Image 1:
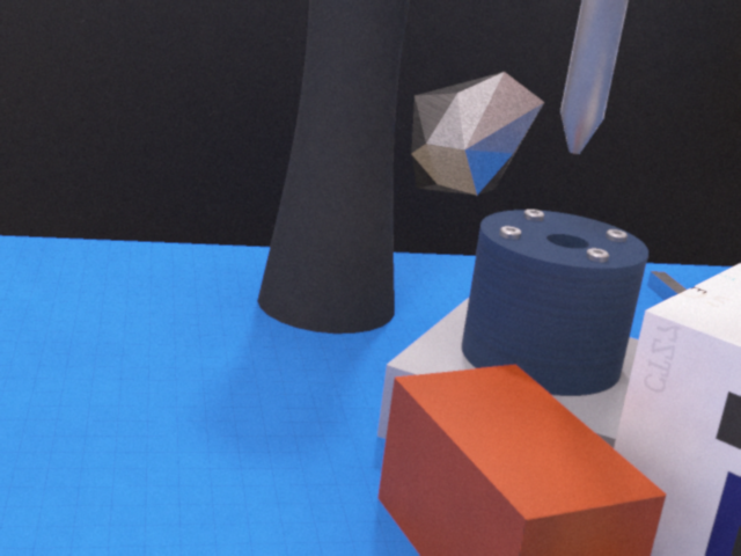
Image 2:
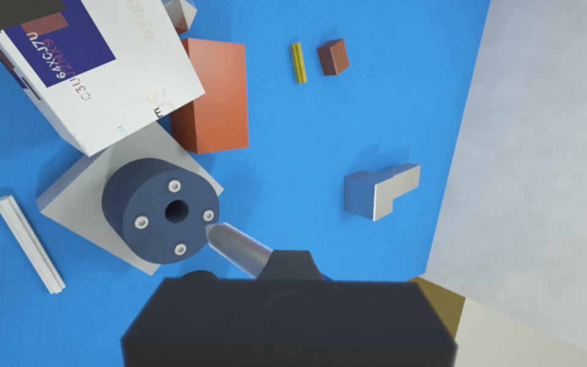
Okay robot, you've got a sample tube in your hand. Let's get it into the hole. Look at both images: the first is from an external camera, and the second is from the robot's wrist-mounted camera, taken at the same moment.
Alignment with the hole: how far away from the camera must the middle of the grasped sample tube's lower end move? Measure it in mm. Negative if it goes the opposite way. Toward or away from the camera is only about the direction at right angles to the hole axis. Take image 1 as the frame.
1.2
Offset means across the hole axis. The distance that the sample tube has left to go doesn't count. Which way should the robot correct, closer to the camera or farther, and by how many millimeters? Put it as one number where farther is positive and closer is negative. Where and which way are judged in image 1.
+1.2 mm
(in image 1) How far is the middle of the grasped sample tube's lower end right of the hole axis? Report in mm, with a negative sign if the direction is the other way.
-3.1
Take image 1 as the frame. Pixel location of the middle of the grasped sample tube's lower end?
(574, 152)
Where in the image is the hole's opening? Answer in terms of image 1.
(567, 241)
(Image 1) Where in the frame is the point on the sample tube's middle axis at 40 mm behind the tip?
(602, 11)
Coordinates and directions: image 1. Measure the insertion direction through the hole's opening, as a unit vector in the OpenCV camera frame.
[-0.11, 0.92, 0.36]
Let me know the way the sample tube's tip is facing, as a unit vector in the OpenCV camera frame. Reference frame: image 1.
[-0.12, 0.92, 0.36]
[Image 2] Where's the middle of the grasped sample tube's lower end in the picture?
(208, 227)
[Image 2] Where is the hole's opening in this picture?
(177, 211)
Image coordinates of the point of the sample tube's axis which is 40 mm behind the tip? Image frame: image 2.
(259, 261)
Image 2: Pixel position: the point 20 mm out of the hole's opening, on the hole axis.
(194, 223)
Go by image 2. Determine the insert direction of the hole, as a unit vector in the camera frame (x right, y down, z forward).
[-0.68, -0.21, 0.70]
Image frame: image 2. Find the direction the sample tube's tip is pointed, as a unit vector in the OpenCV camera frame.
[-0.67, -0.21, 0.71]
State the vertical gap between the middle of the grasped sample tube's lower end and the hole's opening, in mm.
27.2 mm
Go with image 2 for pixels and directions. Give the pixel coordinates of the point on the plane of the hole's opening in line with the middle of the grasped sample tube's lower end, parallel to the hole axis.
(183, 211)
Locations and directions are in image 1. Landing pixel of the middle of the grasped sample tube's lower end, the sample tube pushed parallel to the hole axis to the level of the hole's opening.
(557, 240)
